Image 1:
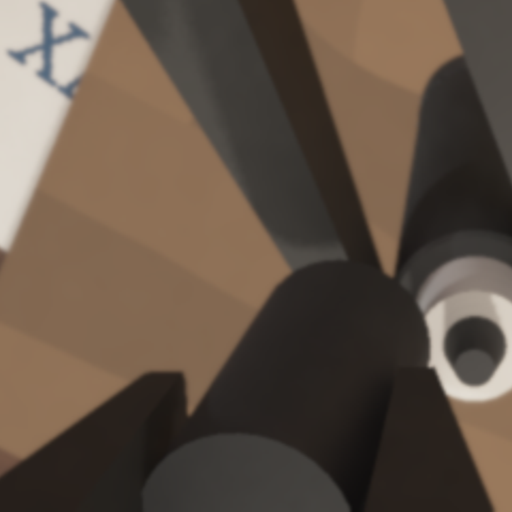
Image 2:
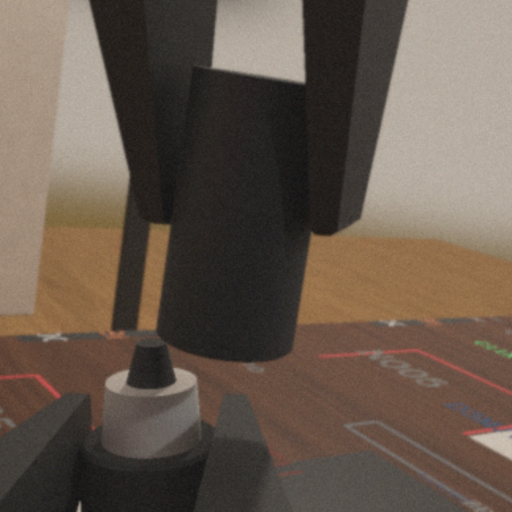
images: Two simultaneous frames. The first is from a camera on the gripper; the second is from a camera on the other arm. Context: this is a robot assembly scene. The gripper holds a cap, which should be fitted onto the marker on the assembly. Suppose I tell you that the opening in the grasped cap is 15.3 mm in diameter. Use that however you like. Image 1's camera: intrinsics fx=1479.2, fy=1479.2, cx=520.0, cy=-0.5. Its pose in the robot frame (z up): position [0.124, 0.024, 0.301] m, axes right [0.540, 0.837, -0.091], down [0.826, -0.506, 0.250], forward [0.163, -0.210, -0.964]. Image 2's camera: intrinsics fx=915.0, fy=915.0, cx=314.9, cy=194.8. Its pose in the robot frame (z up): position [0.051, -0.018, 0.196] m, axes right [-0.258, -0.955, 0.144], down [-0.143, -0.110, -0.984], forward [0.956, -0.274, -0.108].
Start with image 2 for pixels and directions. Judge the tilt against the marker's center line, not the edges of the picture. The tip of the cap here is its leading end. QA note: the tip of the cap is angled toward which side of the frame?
Left
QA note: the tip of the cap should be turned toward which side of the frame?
Right
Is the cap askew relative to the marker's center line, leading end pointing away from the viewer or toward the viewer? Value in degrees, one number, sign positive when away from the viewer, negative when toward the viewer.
1
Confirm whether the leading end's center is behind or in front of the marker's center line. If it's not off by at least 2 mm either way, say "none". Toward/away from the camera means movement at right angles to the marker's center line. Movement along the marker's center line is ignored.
in front
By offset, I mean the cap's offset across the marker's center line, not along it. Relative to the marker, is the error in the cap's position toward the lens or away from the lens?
Toward the lens
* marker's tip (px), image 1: [474, 368]
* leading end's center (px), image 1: [344, 340]
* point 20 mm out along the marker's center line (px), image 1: [473, 461]
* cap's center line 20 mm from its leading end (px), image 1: [294, 439]
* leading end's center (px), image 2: [224, 339]
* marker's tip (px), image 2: [151, 342]
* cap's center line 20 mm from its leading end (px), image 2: [246, 193]
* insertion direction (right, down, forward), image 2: [-0.02, 0.99, 0.13]
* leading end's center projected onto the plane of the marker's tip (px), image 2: [224, 362]
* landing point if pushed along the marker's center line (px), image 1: [347, 328]
